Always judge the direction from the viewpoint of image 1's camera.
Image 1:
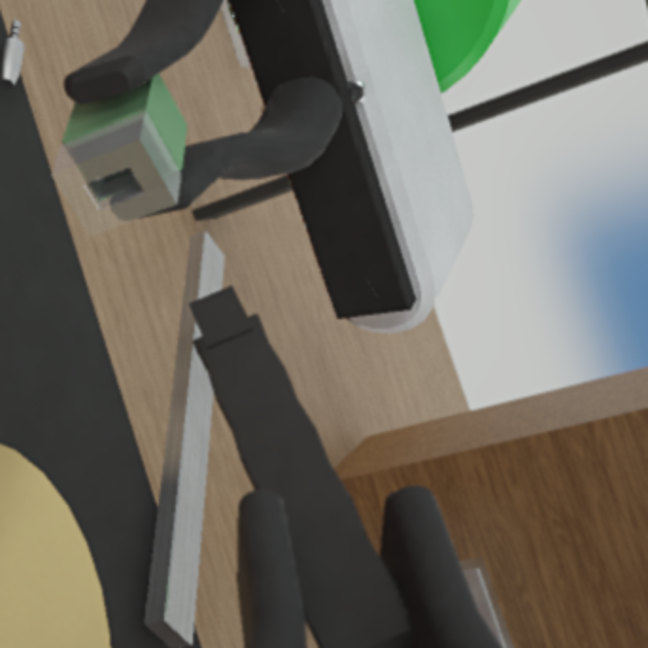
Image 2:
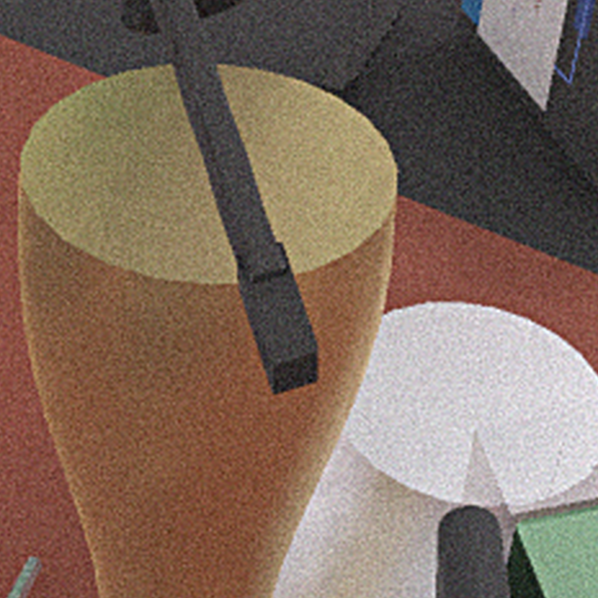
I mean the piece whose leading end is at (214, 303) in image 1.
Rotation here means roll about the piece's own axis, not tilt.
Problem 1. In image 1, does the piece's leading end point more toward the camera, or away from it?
Away
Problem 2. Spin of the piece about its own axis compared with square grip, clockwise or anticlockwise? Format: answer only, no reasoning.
Anticlockwise
